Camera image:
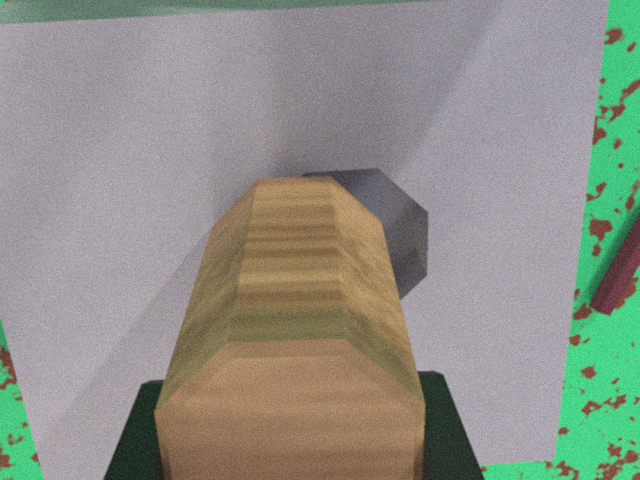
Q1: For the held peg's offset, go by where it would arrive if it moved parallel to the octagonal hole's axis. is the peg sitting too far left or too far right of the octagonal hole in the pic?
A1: too far left

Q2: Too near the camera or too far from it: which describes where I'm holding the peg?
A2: Too near the camera.

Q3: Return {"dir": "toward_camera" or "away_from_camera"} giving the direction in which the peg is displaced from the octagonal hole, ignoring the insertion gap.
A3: {"dir": "toward_camera"}

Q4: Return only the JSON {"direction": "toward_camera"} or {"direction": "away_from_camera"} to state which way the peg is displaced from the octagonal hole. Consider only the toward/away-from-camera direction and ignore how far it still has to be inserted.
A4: {"direction": "toward_camera"}

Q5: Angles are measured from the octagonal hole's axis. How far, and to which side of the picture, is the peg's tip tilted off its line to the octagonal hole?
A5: 2° to the right

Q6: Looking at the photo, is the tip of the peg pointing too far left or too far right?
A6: It's pointing too far right.
